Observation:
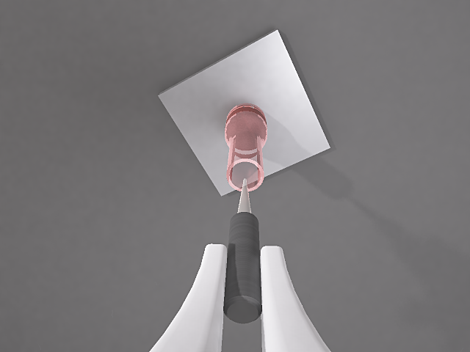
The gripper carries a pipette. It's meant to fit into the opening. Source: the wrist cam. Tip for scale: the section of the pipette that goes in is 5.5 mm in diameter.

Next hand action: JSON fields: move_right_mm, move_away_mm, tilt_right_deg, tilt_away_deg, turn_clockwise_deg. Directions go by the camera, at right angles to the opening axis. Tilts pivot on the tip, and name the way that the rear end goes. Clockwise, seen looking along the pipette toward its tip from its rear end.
{"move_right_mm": 0.0, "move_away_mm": -1.0, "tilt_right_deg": 0, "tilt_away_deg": -1, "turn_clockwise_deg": 0}
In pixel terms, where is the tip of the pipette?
(245, 179)
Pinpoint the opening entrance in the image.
(245, 175)
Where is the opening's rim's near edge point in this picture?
(245, 161)
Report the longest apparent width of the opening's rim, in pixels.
31 px
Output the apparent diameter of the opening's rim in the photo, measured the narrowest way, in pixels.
27 px
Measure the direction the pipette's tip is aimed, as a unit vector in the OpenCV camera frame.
[0.04, -0.48, 0.88]
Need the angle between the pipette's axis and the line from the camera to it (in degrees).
29°
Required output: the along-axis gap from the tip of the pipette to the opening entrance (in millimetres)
1.5 mm
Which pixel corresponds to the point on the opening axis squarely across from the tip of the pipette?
(245, 177)
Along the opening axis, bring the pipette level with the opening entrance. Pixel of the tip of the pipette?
(245, 177)
